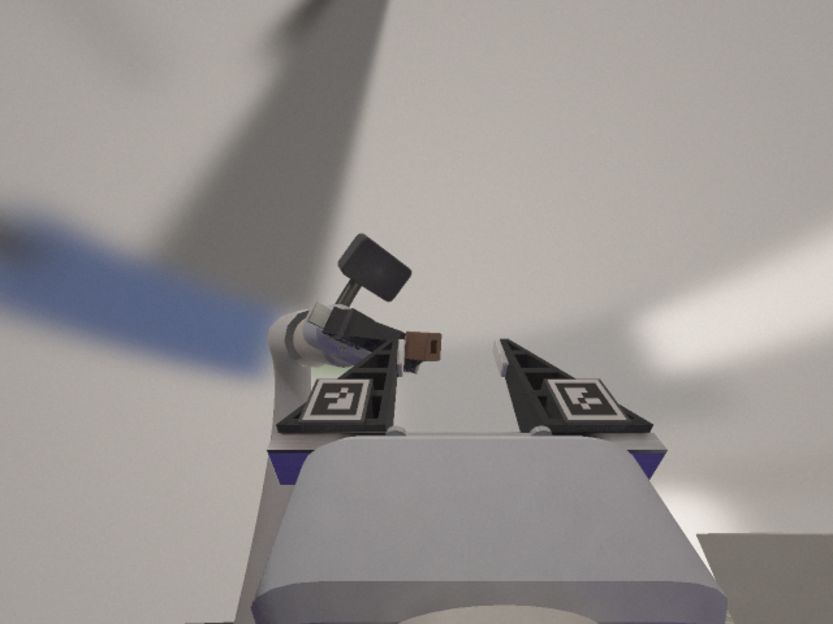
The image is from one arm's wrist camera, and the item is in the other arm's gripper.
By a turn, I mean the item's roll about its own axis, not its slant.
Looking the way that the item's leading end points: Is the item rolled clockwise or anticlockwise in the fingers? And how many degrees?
clockwise, 22 deg
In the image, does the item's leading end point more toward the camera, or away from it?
toward
